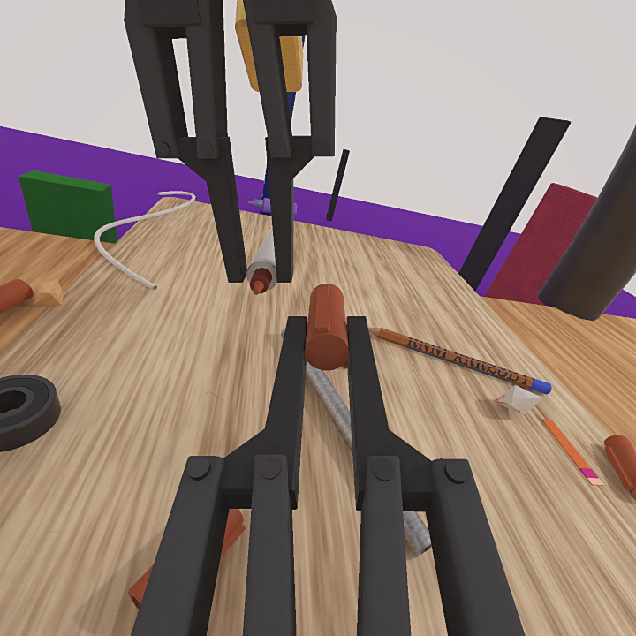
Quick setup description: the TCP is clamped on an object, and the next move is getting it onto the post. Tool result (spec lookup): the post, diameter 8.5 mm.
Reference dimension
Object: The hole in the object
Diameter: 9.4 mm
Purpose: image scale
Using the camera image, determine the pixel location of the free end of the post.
(255, 292)

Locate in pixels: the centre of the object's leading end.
(326, 298)

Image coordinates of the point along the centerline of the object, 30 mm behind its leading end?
(326, 340)

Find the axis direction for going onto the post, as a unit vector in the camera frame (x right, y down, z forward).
[0.02, -0.49, 0.87]

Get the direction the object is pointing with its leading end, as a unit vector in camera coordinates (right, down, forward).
[0.02, -0.49, 0.87]

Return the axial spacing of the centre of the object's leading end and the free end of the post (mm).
3.1 mm

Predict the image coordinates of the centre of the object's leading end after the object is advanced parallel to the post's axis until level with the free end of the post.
(326, 295)

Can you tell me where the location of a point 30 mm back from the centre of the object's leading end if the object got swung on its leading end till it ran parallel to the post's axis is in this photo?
(326, 340)

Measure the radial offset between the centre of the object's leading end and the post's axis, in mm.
28.7 mm
